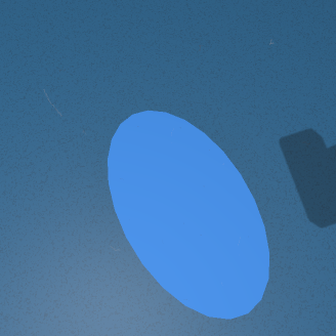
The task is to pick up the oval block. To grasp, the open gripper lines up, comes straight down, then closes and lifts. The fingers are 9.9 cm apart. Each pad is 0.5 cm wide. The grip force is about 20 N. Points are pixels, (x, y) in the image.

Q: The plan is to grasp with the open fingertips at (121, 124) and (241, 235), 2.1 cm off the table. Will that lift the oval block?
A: No.
